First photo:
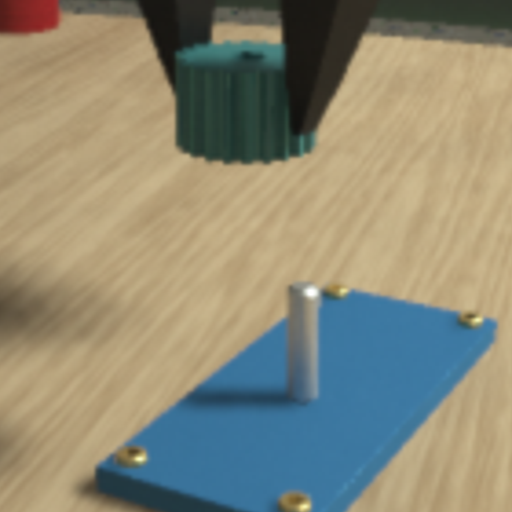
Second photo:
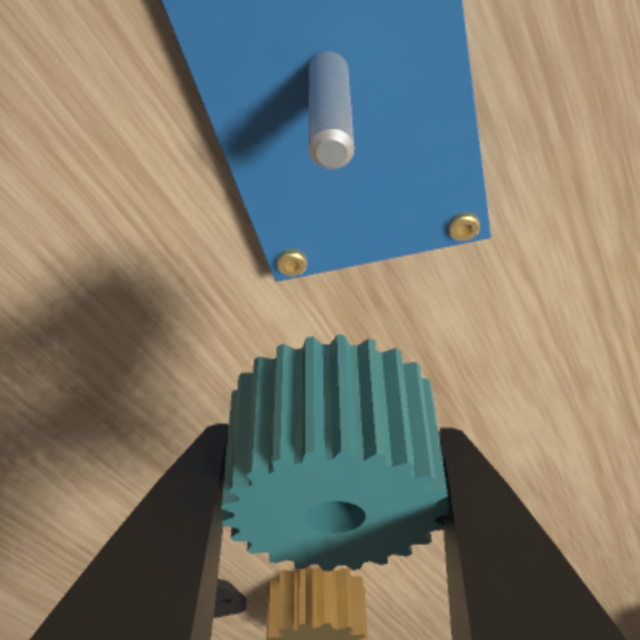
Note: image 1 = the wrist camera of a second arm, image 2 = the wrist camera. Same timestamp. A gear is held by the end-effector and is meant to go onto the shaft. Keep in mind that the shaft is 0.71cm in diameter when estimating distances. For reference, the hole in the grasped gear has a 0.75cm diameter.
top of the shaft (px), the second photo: (331, 153)
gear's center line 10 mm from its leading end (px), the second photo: (334, 465)
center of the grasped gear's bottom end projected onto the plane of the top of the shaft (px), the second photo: (327, 242)
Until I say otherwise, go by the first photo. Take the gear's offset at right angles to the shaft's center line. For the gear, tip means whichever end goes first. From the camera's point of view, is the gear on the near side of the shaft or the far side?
The near side.
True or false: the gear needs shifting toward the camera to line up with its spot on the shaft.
False
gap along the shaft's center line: 35.8 mm
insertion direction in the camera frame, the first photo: [-0.06, 0.93, 0.37]
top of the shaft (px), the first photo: (303, 285)
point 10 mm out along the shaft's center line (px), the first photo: (304, 242)
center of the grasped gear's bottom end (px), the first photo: (246, 143)
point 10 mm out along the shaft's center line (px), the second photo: (333, 191)
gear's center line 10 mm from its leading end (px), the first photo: (246, 94)
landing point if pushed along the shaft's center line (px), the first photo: (245, 308)
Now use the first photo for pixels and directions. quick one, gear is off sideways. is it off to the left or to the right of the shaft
to the left
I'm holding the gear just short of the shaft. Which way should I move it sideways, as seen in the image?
Right.
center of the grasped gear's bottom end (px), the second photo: (332, 405)
